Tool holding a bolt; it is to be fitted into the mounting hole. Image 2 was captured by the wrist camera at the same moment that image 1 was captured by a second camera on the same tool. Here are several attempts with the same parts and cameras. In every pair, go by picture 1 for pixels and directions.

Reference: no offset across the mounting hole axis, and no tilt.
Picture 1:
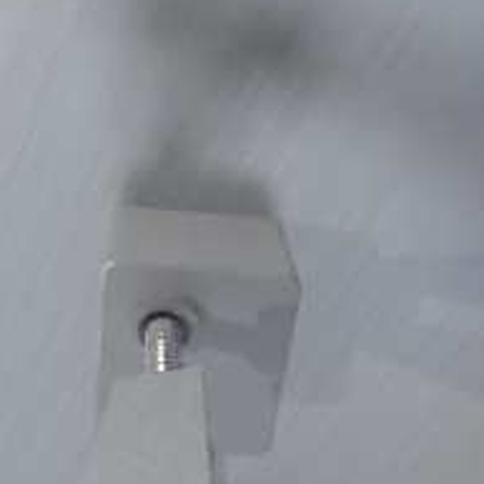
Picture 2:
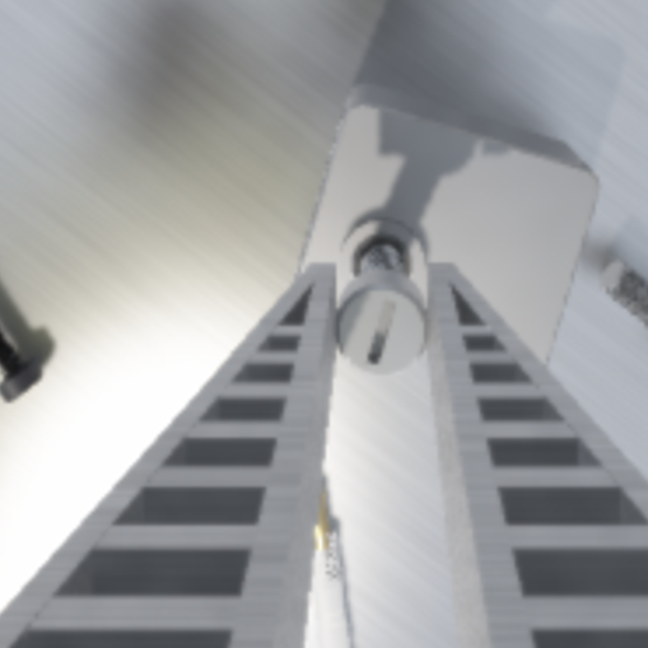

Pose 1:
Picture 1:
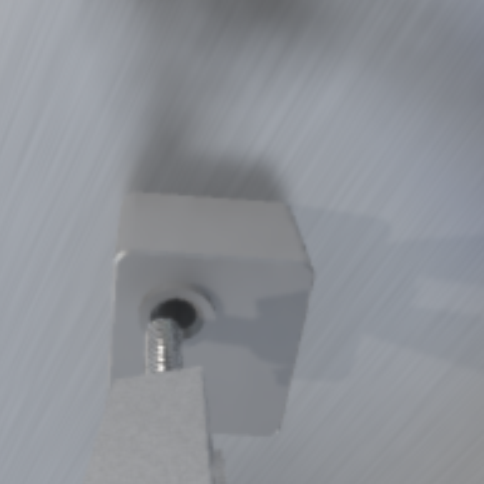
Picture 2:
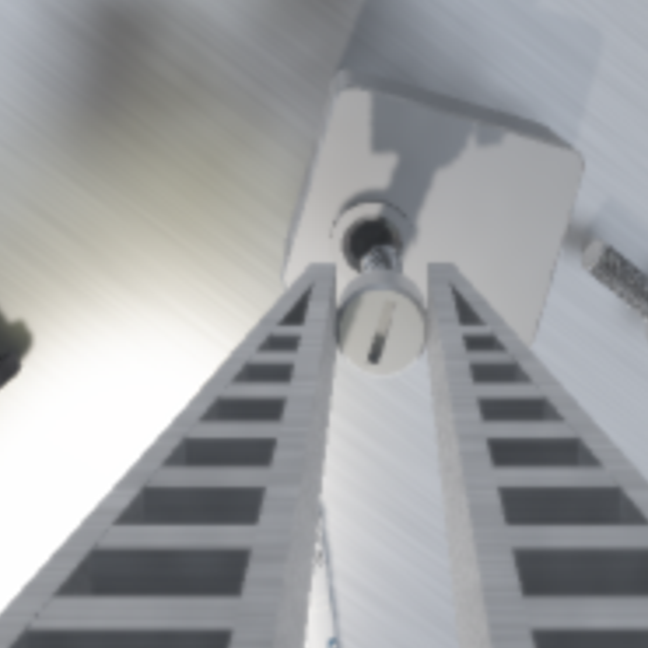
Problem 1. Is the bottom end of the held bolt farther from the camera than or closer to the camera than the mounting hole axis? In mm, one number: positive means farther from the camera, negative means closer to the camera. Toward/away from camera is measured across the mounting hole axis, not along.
2
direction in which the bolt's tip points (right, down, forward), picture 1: [0.02, -0.37, 0.93]

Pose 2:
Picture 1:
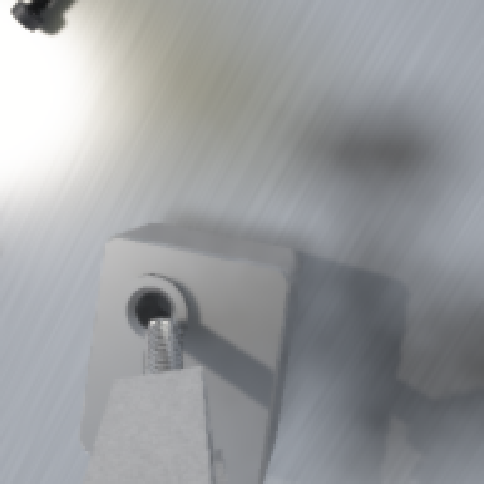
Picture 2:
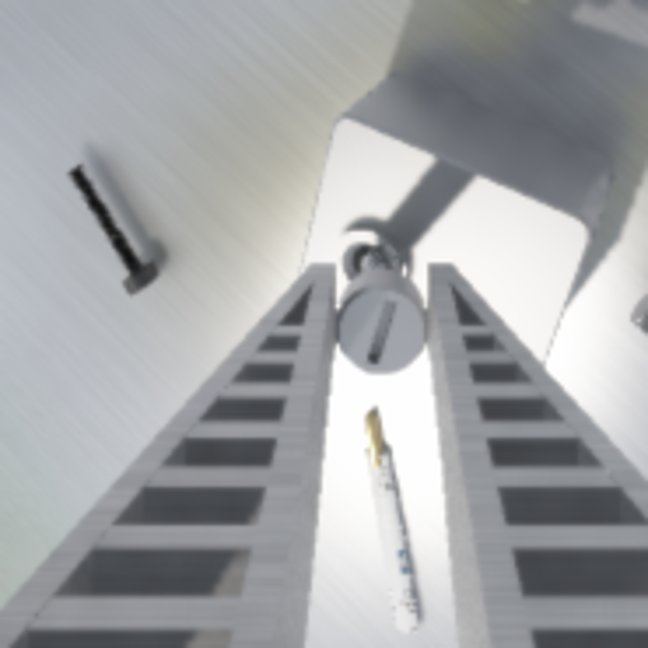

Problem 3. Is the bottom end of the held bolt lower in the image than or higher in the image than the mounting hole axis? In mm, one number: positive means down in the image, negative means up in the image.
3
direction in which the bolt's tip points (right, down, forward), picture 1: [0.02, -0.37, 0.93]

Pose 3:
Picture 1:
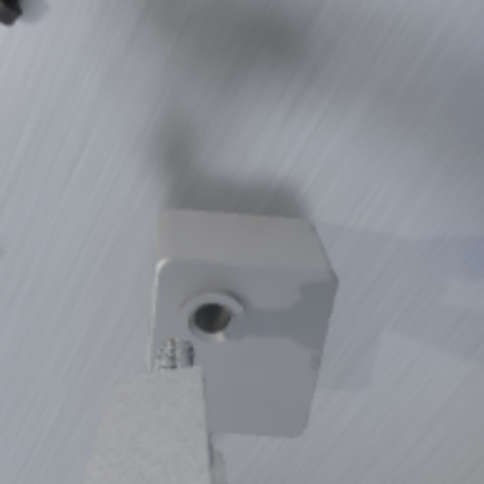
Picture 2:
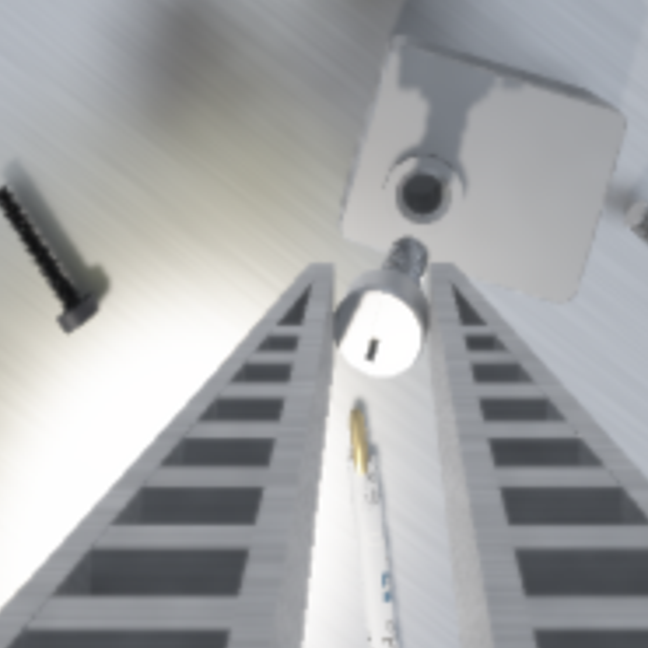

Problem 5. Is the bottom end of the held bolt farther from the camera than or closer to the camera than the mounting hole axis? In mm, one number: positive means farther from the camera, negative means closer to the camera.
-2
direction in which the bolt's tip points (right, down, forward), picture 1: [0.14, -0.19, 0.97]

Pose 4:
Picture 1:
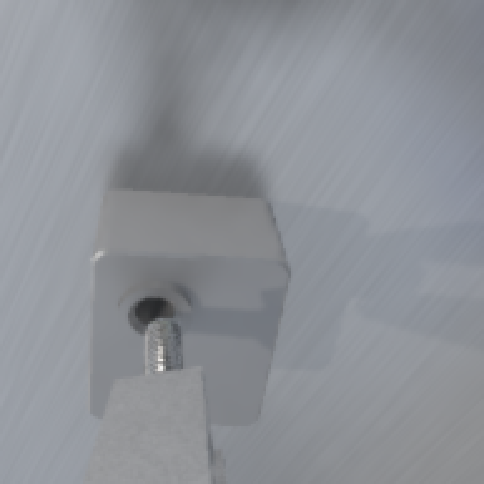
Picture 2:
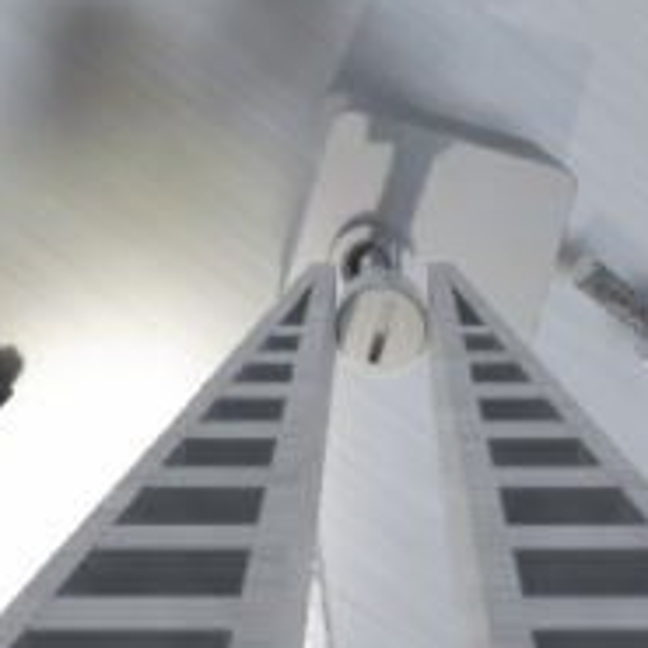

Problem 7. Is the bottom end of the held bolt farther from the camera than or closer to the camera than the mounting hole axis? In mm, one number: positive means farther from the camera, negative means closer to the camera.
2
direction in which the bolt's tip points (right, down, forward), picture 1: [0.02, -0.37, 0.93]
